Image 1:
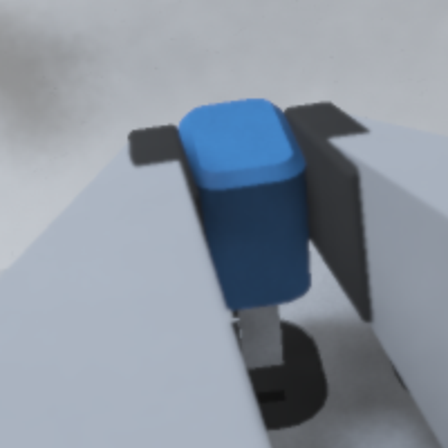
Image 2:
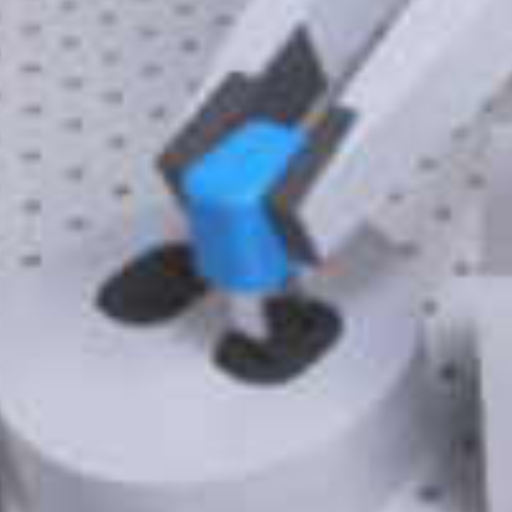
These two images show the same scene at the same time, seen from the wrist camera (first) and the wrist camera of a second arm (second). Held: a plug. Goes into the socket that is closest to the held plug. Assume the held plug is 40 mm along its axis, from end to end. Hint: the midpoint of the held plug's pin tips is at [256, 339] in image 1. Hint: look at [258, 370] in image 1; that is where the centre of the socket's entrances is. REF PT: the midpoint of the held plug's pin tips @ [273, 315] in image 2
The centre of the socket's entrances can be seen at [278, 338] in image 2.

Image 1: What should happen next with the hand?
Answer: Twist the plug 3° clockwise, as seen from its top. Then guide it straight in.
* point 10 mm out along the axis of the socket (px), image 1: [254, 325]
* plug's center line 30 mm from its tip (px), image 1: [242, 189]
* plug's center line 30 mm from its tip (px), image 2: [254, 198]
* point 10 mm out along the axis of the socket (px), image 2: [272, 302]
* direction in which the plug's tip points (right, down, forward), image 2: [-0.01, 0.80, 0.60]
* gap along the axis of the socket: 7 mm
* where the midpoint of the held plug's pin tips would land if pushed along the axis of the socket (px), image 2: [277, 339]
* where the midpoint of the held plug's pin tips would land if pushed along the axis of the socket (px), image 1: [258, 369]
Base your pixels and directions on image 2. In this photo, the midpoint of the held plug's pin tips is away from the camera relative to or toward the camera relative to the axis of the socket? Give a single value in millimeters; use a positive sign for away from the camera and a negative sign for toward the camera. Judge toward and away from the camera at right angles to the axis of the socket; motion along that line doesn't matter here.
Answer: 0
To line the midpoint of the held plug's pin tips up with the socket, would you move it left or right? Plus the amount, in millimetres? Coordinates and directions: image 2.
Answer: 0 mm
